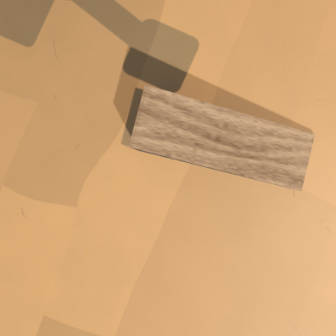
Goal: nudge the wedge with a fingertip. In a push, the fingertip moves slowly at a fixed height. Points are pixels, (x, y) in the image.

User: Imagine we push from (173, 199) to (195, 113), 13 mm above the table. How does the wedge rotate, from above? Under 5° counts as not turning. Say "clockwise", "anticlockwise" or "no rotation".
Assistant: clockwise

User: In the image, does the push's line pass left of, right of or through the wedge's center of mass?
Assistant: Left of it

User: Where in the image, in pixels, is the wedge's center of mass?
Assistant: (203, 135)
